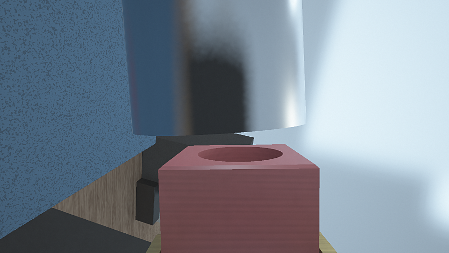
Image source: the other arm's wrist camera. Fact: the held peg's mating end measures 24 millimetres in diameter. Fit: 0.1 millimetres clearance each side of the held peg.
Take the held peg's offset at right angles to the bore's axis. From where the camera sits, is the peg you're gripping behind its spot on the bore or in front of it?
In front
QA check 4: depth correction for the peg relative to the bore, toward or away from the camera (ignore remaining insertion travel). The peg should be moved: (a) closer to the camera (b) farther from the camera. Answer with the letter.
b
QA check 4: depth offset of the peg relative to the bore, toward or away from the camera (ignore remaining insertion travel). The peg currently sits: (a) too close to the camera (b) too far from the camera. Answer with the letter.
a
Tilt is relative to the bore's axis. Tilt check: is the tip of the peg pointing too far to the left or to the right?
right
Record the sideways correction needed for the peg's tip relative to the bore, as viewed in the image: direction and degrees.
Left, 2.1°
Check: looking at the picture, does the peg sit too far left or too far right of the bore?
Too far left
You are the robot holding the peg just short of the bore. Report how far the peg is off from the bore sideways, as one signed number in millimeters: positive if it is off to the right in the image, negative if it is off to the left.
-3.8 mm
